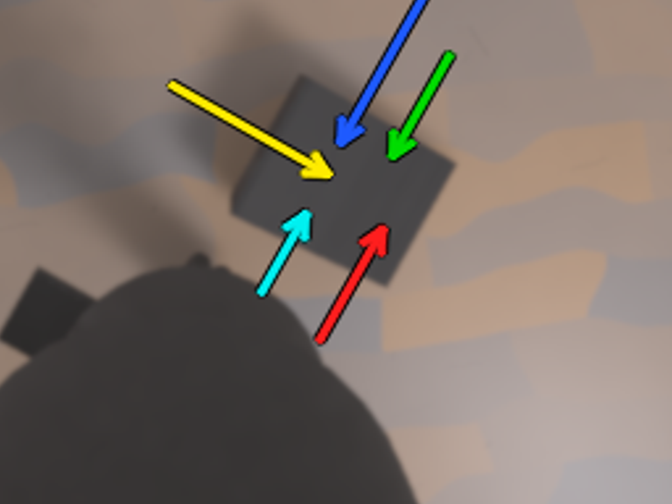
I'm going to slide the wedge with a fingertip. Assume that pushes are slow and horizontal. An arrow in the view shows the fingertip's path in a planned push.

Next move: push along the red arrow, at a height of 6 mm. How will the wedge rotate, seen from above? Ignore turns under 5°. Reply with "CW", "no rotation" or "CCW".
CCW
